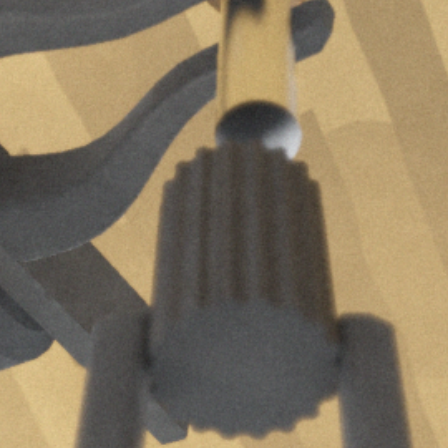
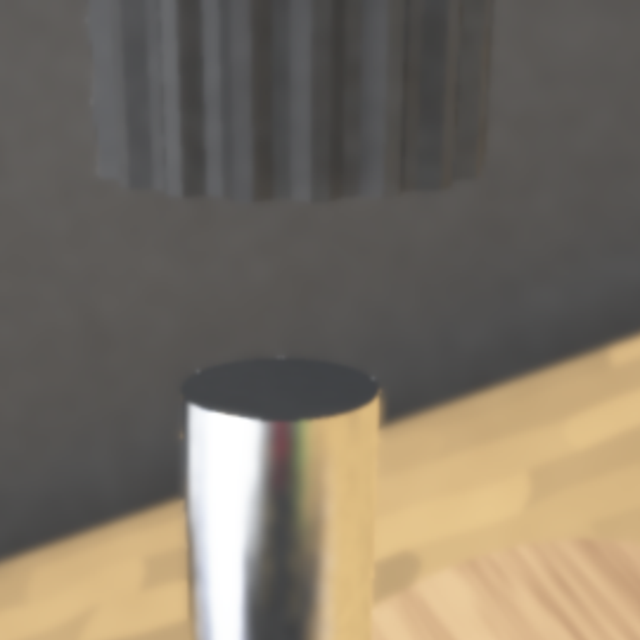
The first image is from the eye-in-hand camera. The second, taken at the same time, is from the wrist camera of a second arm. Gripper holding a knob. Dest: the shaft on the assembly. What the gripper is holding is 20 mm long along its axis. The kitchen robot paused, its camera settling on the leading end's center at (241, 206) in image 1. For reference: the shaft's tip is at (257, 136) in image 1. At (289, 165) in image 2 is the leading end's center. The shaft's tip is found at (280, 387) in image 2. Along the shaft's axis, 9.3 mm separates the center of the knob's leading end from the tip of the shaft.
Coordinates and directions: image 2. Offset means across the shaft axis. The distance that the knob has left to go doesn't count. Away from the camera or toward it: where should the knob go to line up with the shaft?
Away from it
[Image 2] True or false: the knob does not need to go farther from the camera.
False
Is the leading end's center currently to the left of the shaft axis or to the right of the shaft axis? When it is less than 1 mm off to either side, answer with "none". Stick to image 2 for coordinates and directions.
none
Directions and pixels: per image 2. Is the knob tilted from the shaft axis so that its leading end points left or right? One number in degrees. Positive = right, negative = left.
0
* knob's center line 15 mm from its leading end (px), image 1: (243, 321)
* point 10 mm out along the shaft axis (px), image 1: (258, 198)
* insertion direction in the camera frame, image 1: [0.00, -0.59, 0.81]
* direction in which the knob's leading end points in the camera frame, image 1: [-0.01, -0.57, 0.82]
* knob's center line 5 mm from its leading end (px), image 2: (289, 21)
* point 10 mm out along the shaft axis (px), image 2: (280, 137)
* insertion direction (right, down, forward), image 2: [0.00, 0.89, 0.45]
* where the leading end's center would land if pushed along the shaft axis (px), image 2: (289, 404)
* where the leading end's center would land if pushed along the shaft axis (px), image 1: (241, 148)
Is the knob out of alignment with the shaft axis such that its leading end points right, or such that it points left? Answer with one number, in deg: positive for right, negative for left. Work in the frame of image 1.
-1
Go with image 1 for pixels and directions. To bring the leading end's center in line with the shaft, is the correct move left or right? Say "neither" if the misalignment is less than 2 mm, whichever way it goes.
neither
